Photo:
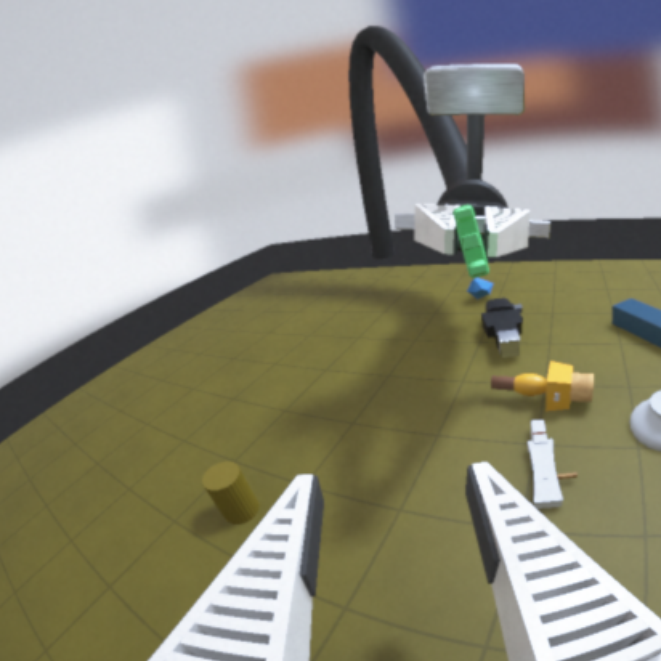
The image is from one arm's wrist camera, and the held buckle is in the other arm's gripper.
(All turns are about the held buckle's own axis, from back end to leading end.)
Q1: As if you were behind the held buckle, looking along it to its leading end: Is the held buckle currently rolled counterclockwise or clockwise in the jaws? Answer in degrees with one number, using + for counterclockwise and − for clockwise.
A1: -18.0

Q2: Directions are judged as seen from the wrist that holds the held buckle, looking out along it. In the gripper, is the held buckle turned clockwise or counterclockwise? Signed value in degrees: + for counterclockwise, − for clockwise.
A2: -18.0

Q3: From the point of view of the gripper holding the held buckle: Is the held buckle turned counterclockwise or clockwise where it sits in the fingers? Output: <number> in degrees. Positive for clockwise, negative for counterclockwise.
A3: 18.0

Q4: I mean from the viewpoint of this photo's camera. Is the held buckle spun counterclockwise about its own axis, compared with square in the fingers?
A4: yes
